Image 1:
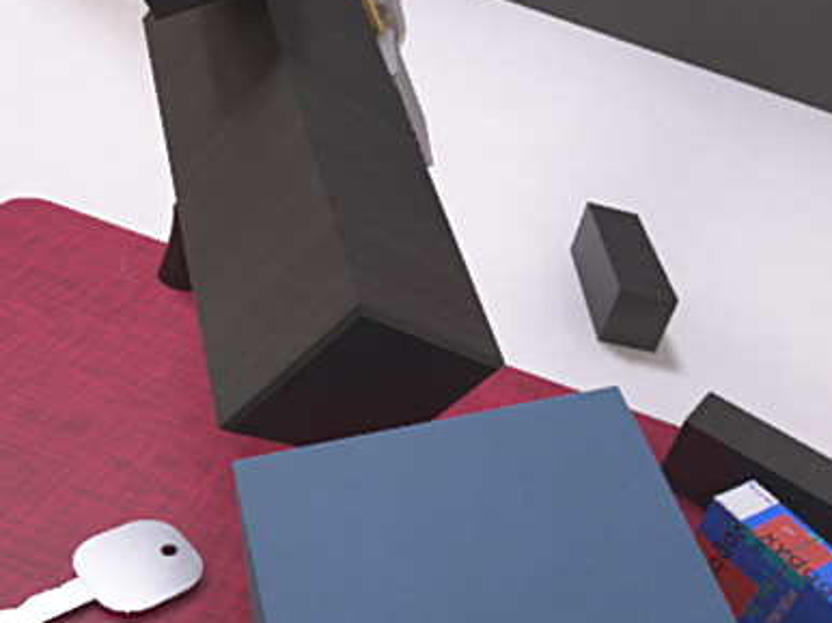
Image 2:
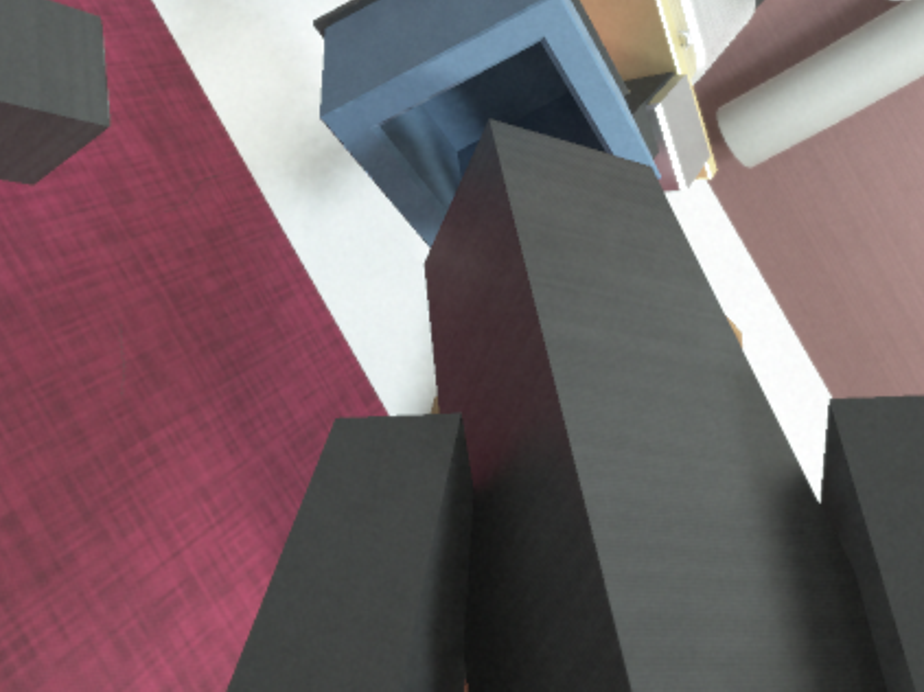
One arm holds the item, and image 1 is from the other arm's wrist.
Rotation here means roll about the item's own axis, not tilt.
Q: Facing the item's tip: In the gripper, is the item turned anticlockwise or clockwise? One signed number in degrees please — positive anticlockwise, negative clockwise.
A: 29
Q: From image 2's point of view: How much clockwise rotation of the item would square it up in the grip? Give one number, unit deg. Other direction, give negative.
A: -29
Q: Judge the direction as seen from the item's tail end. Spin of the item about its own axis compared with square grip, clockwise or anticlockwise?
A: Clockwise
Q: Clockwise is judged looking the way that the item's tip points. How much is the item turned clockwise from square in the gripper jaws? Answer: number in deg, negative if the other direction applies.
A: 29
